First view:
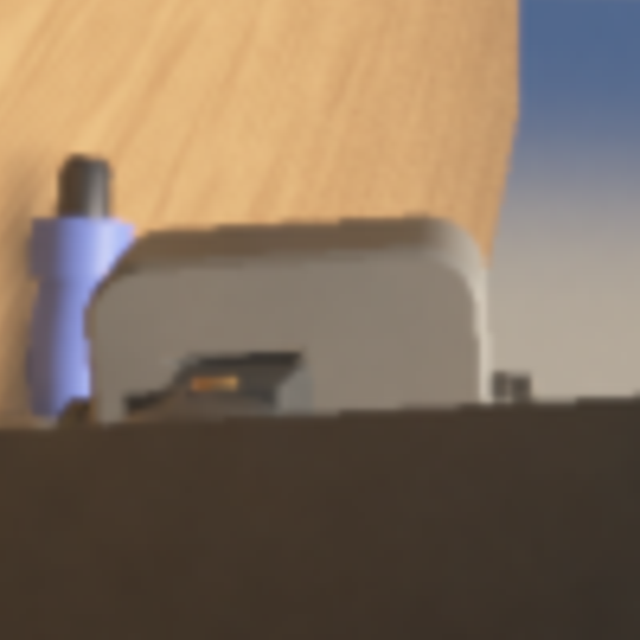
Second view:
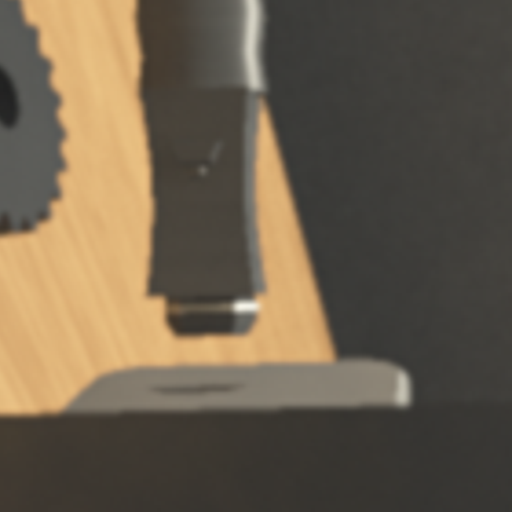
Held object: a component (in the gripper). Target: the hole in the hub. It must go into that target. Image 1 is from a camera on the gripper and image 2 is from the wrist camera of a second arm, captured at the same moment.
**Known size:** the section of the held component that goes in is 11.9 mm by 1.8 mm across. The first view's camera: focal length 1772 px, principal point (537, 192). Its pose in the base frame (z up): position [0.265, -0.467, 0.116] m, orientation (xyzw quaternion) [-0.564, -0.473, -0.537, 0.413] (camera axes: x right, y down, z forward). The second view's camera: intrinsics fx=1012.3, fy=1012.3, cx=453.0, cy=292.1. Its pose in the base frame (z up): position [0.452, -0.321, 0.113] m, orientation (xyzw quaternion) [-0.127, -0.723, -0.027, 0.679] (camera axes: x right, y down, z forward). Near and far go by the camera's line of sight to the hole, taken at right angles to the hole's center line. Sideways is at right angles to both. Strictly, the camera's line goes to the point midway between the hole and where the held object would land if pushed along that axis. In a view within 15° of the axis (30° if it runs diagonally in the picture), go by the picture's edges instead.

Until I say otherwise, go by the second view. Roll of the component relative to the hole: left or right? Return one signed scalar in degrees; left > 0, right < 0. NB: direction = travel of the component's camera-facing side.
0.0
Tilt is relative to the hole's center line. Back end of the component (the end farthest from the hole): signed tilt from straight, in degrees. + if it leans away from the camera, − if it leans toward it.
12.4°
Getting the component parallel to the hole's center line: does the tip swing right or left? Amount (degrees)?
right, 2.3°
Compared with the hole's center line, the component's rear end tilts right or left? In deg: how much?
right, 2.3°
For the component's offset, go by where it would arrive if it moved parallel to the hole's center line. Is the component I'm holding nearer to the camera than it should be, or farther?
It's nearer than it should be.
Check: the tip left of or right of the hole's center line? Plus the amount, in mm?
right, 2 mm
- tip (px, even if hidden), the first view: (254, 404)
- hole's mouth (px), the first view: (236, 367)
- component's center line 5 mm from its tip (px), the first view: (247, 410)
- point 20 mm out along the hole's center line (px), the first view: (210, 431)
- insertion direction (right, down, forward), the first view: [-0.04, -0.22, 0.98]
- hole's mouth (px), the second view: (196, 388)
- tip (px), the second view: (210, 336)
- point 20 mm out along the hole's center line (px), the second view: (185, 238)
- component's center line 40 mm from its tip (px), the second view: (199, 26)
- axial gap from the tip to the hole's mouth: 7 mm
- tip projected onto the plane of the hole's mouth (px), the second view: (214, 392)
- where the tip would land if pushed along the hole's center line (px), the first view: (261, 381)
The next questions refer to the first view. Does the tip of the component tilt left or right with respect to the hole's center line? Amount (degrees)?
right, 5.7°
